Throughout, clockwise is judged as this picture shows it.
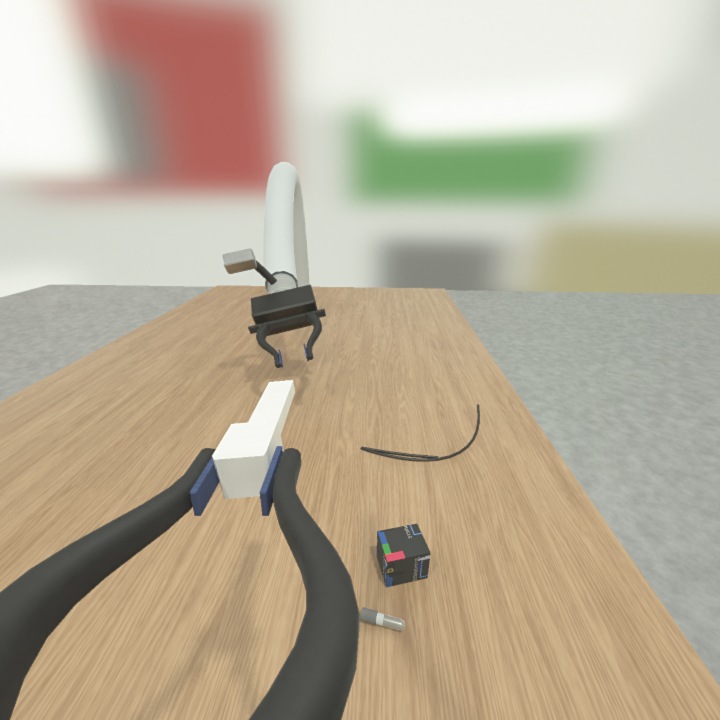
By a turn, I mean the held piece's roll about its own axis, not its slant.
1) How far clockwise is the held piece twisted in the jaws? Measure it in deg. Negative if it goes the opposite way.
-5
